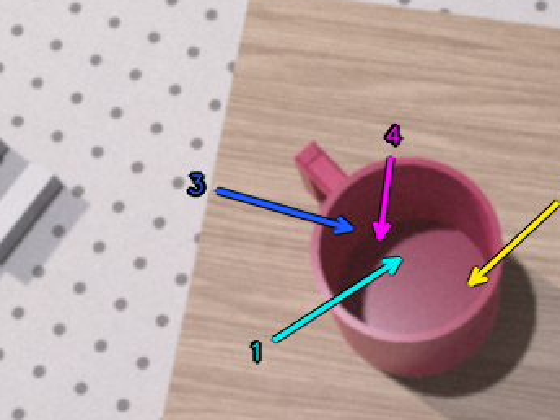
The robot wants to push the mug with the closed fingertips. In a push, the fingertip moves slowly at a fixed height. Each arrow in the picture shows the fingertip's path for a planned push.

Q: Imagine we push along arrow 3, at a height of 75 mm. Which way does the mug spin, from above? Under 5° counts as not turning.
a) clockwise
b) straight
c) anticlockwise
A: b
